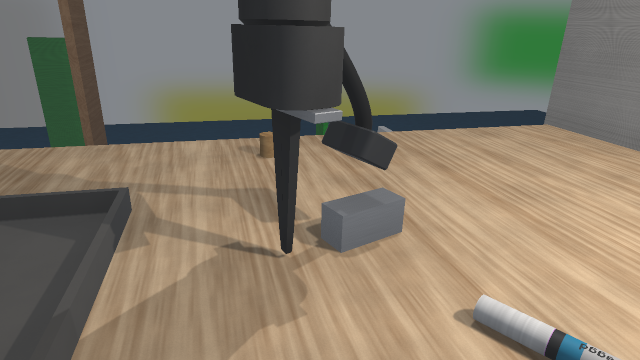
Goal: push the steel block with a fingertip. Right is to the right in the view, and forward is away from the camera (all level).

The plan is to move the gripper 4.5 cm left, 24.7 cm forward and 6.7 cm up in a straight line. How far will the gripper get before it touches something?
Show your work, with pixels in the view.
Path of the gripper's tip: [286, 251] to [266, 104]
Height above the table: 0.4 cm to 7.1 cm
Nothing is in the way.
Answer: All the way
